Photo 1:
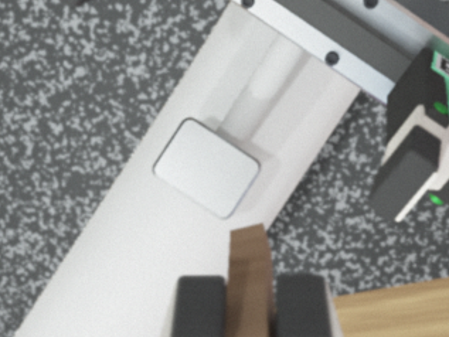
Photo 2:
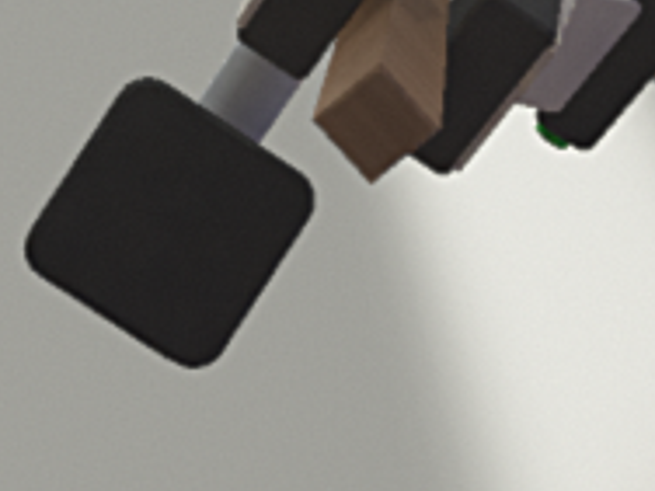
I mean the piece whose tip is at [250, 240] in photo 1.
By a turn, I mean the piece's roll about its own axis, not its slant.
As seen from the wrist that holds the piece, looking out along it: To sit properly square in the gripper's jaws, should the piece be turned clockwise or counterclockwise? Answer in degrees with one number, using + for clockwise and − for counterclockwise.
14
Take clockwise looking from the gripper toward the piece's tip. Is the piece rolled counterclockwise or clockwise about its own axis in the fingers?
Counterclockwise
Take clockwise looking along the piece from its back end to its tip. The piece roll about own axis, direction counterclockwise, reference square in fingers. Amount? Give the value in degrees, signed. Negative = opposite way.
14
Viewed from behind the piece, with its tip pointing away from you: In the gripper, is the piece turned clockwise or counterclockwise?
Counterclockwise
